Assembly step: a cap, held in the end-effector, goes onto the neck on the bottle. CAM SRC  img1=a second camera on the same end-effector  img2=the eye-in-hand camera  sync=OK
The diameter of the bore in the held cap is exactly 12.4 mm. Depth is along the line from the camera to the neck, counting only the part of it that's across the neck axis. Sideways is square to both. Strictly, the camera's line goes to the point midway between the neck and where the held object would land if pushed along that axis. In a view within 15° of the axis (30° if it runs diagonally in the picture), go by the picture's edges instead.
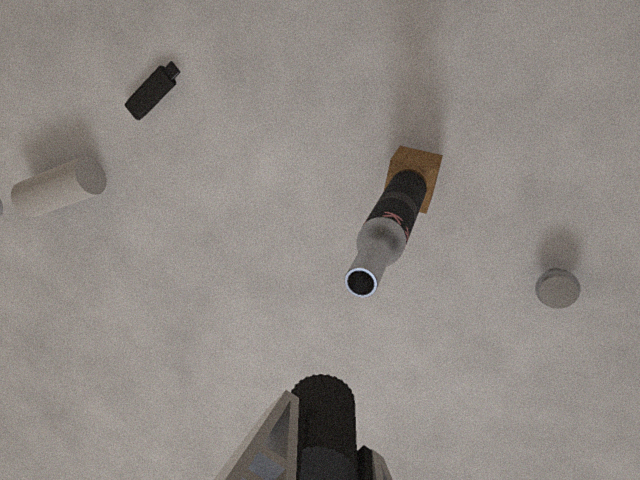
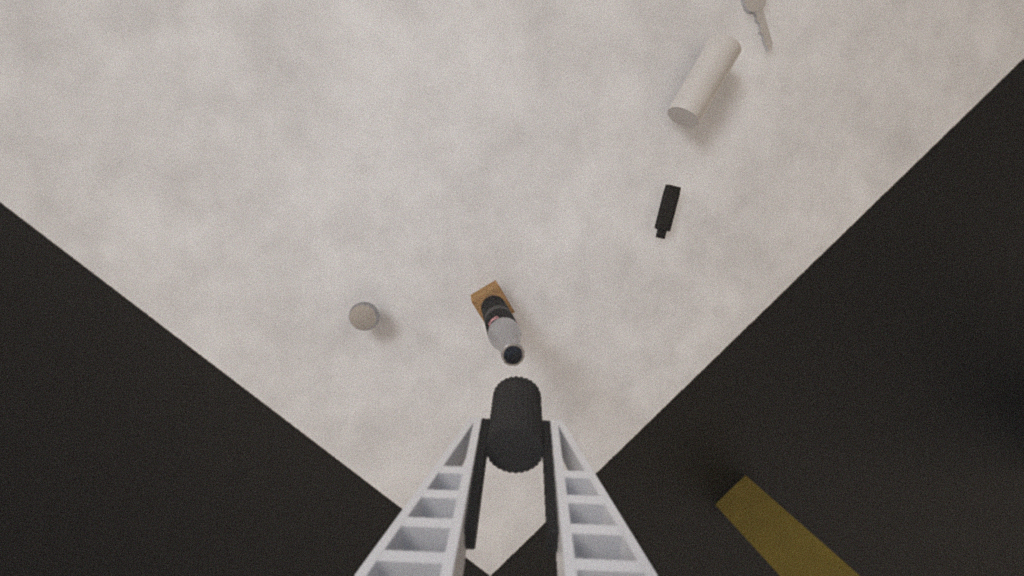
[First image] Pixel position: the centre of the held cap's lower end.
(321, 401)
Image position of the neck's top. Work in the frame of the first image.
(360, 282)
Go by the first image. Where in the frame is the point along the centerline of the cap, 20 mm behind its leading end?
(318, 462)
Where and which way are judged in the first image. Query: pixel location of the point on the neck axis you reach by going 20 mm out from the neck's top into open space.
(345, 313)
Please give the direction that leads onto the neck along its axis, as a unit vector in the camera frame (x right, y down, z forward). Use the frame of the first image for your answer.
[0.29, -0.38, 0.88]
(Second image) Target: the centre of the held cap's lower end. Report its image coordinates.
(517, 396)
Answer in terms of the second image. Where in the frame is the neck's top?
(513, 355)
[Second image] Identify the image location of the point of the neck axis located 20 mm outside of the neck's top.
(519, 370)
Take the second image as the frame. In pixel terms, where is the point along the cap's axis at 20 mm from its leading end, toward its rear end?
(515, 439)
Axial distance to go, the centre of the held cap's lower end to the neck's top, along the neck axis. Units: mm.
51 mm
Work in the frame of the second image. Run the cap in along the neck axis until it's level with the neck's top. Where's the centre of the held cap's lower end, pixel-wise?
(500, 348)
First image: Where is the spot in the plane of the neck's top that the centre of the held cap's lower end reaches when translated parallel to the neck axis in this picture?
(366, 300)
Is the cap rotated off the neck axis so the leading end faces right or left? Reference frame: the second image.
right
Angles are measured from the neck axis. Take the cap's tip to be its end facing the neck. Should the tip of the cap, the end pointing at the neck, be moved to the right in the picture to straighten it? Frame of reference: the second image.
No
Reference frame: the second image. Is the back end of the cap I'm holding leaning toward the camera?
No.
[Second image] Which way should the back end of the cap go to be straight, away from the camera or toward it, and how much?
Toward the camera, 8 degrees.
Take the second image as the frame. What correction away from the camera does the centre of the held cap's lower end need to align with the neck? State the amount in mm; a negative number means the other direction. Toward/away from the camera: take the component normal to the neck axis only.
5
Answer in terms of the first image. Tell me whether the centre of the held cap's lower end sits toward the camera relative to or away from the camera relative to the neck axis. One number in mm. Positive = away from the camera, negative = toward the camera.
5
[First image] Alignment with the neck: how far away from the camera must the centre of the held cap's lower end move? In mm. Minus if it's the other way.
-5
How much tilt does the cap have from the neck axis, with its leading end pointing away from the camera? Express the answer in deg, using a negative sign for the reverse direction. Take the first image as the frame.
8
